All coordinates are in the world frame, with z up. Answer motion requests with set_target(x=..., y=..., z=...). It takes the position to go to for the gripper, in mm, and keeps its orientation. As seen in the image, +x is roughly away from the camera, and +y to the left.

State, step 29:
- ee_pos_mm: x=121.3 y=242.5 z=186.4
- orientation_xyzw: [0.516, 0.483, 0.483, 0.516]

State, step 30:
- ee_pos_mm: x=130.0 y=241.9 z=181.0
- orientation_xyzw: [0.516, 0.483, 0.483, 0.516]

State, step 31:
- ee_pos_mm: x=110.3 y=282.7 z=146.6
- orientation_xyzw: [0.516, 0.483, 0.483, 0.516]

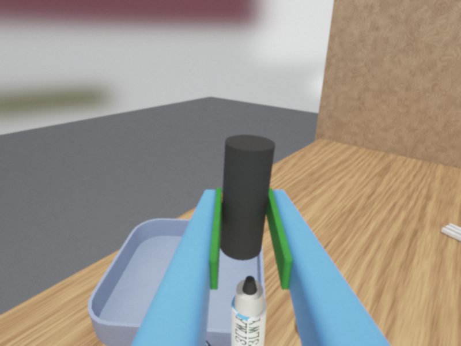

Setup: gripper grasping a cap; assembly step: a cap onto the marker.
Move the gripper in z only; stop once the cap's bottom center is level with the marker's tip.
set_target(x=110.3, y=282.7, z=130.8)
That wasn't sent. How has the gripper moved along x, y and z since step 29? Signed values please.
x=-11.0 y=40.2 z=-39.8
